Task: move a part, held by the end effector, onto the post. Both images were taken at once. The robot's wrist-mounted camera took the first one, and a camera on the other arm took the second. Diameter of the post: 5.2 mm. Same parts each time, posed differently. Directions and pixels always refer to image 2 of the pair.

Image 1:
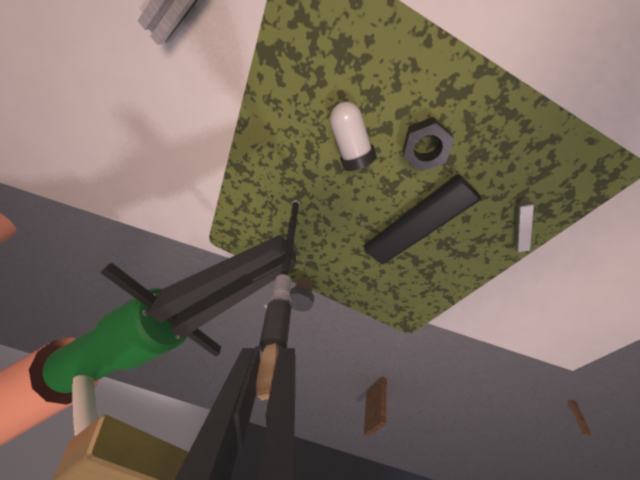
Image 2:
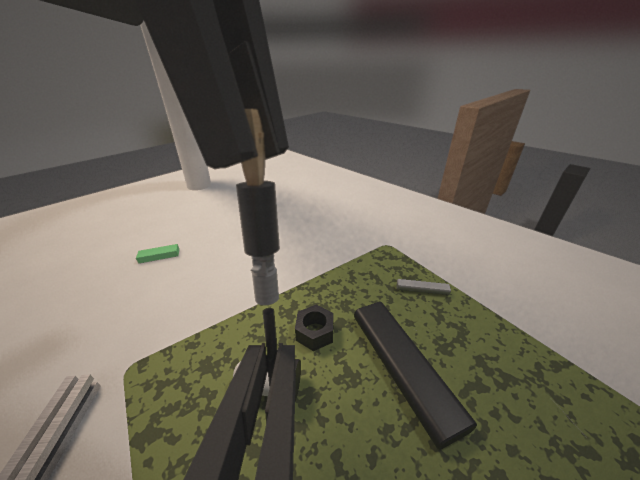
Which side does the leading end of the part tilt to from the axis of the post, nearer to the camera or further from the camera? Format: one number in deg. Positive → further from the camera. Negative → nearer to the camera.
0

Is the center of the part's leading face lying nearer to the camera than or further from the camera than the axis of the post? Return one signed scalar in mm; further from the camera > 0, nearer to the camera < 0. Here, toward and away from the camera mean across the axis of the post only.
0.0
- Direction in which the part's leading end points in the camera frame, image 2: [0.01, 0.92, 0.38]

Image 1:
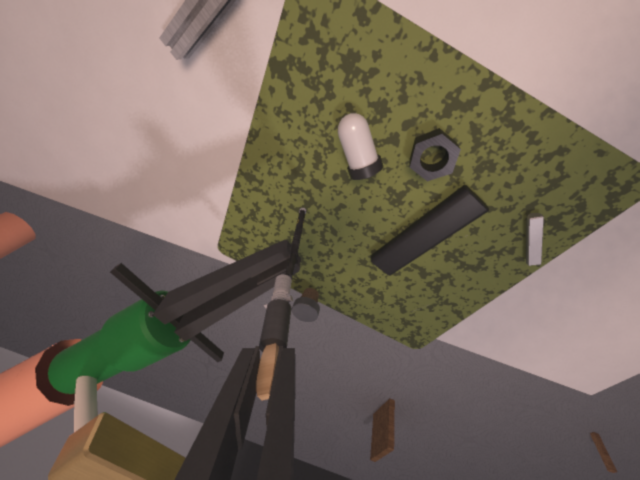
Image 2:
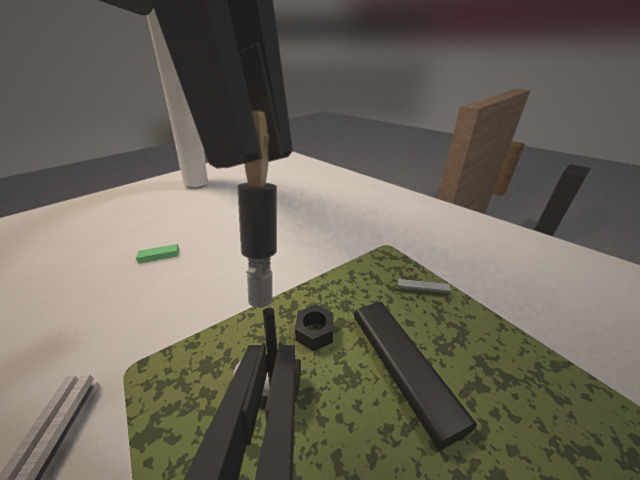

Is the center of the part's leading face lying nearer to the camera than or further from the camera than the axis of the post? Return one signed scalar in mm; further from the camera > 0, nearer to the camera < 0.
-0.3
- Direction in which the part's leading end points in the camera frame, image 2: [-0.06, 0.92, 0.38]

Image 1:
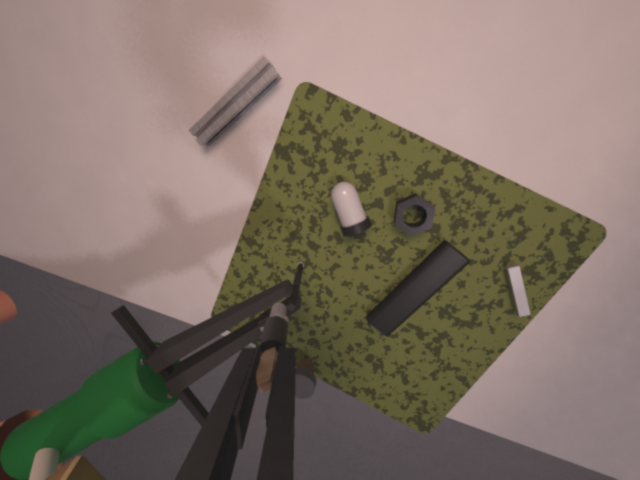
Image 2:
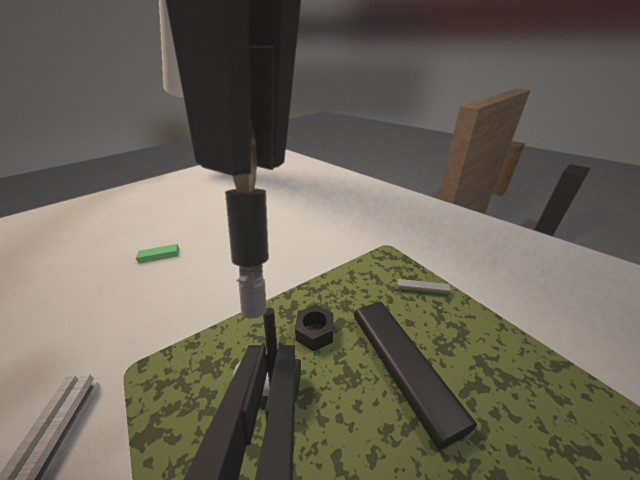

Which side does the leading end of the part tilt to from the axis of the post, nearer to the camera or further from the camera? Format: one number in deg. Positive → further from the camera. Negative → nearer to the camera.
-2

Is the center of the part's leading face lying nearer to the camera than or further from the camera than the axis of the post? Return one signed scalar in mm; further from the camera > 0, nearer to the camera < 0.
-5.3
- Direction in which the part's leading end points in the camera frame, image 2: [-0.02, 0.94, 0.33]
